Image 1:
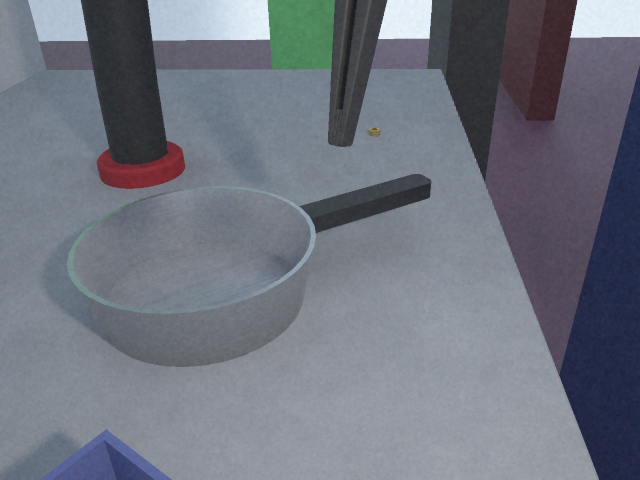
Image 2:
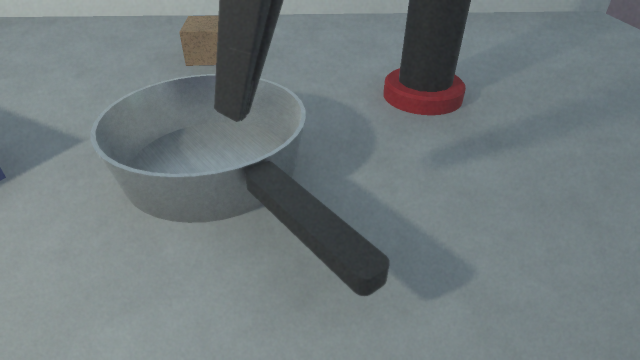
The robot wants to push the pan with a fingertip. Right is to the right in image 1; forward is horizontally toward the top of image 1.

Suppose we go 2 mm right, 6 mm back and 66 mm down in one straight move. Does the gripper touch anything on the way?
No.
